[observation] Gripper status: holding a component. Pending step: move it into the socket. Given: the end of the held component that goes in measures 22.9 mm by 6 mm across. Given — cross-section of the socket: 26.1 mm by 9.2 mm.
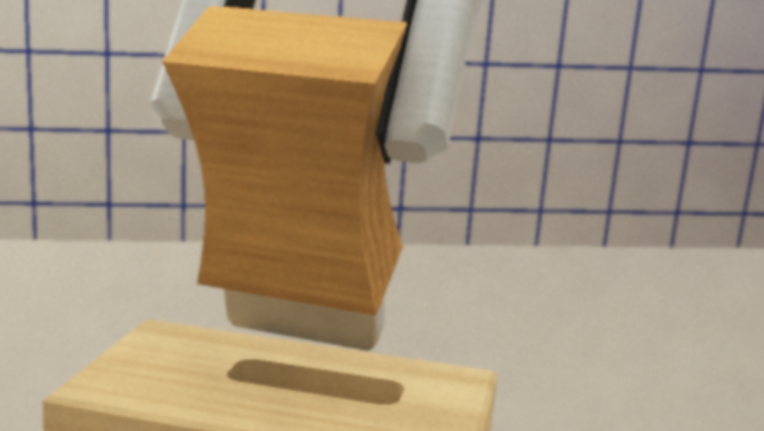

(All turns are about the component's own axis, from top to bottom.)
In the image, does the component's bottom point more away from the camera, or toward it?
Away

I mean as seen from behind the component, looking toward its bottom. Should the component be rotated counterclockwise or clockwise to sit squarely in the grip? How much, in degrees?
0 degrees
